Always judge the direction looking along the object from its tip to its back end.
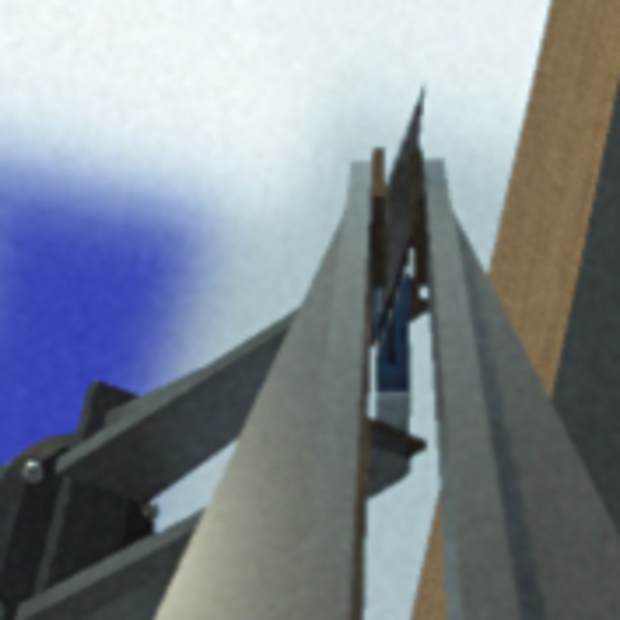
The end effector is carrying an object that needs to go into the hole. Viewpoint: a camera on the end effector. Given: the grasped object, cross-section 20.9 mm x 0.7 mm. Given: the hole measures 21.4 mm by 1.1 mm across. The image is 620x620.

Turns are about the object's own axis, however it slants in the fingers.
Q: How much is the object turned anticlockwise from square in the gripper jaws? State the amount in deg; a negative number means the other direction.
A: 16
